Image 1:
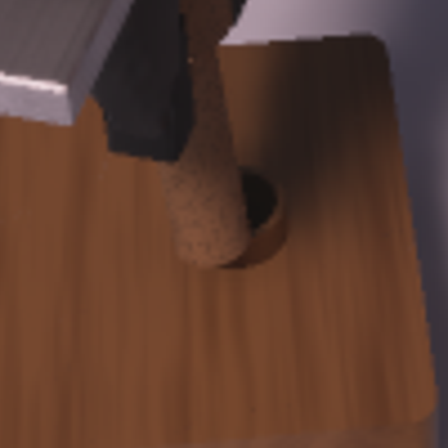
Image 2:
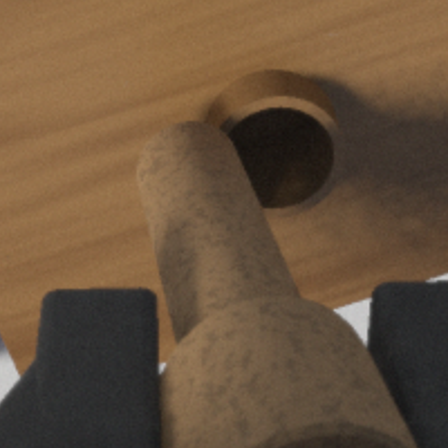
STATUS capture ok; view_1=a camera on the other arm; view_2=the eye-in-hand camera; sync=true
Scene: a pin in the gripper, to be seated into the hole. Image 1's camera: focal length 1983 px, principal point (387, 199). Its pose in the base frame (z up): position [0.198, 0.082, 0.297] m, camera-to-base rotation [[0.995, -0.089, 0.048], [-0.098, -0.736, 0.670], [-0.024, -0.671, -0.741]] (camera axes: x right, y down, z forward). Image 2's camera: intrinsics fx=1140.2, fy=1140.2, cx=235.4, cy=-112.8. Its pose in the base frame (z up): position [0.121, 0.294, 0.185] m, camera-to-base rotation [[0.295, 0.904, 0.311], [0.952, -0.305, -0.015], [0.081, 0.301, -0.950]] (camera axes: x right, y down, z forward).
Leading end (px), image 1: (212, 240)
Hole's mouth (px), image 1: (235, 202)
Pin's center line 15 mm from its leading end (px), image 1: (197, 163)
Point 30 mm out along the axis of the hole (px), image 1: (217, 60)
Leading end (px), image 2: (187, 169)
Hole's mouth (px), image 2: (277, 158)
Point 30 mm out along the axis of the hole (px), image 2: (316, 339)
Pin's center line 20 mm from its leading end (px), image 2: (220, 265)
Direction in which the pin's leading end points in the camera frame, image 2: [-0.19, -0.21, 0.96]
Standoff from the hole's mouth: 2 mm
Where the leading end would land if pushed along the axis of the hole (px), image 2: (186, 157)
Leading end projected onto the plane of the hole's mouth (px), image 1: (214, 251)
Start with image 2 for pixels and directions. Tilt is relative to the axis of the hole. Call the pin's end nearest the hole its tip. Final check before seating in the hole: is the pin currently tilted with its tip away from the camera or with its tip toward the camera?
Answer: It is tilted with its tip 4° away from the camera.
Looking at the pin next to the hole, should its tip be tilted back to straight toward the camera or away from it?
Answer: Its tip should be tilted back toward the camera.
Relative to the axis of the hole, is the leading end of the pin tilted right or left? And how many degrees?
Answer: 7° left
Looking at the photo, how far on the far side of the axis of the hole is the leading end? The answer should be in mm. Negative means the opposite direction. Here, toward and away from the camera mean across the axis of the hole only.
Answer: -2
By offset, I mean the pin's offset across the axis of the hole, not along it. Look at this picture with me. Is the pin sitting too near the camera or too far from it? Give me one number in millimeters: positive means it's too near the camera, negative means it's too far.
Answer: +2 mm
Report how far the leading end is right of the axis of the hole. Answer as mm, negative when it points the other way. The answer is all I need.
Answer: -10
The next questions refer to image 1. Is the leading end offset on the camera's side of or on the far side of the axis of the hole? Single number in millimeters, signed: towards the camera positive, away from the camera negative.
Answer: +9
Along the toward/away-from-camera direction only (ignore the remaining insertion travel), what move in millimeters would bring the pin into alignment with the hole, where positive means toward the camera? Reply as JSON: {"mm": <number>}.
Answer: {"mm": -9}
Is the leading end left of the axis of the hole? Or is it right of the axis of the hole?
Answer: Left
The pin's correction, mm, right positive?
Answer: 4 mm
